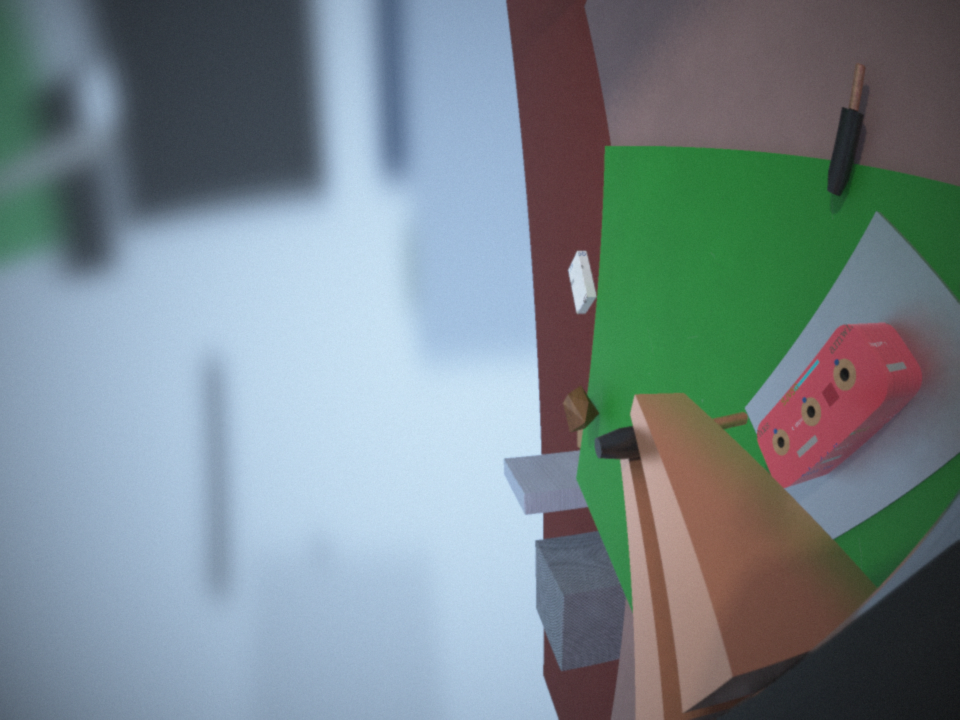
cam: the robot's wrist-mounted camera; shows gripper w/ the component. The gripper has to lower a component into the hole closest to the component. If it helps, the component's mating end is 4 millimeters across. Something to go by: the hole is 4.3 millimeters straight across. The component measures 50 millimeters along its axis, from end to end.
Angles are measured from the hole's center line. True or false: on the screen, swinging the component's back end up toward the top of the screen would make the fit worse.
False

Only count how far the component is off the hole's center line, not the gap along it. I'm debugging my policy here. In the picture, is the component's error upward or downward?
Upward

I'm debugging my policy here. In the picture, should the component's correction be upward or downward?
Downward

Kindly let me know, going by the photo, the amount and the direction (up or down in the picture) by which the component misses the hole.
Up, 2.1 mm

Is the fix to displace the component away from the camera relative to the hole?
No

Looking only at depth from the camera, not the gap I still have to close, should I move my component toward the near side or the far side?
Toward the near side.

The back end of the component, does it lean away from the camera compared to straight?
Yes

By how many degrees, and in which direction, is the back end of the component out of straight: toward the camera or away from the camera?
2.6°, away from the camera

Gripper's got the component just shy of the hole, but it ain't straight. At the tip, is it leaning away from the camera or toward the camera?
Toward
